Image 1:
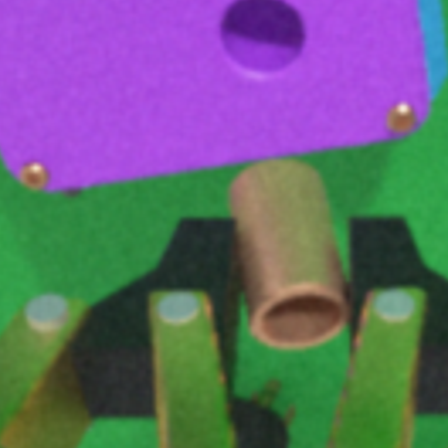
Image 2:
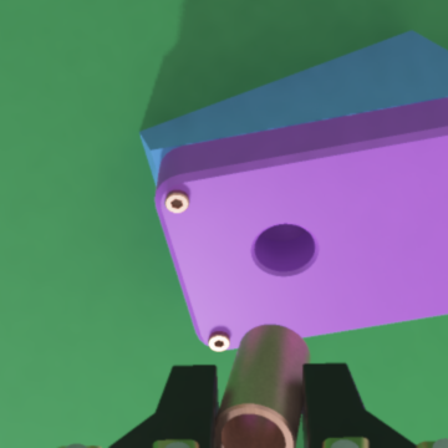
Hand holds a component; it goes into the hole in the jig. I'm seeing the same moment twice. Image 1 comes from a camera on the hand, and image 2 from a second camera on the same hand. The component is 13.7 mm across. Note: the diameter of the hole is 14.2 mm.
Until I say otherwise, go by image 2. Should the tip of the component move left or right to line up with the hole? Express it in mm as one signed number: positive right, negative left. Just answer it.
+3.9

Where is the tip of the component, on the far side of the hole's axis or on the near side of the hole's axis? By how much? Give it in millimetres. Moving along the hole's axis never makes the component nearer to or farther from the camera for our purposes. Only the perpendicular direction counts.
near side, 5.5 mm

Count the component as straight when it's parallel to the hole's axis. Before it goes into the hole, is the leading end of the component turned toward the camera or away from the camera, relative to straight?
away

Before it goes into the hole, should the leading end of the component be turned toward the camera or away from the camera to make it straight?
toward

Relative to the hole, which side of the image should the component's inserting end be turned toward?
Left

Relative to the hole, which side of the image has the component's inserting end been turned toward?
Right
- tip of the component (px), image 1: (276, 193)
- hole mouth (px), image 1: (262, 37)
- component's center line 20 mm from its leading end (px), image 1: (298, 304)
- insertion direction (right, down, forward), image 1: [0.01, -0.68, 0.73]
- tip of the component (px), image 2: (274, 355)
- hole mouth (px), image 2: (285, 250)
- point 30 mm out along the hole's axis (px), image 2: (293, 347)
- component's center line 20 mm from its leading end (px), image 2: (256, 429)
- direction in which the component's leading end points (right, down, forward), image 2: [0.17, -0.32, 0.93]
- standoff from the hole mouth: 36.8 mm
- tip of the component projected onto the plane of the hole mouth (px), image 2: (266, 232)
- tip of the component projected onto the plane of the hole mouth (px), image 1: (288, 66)
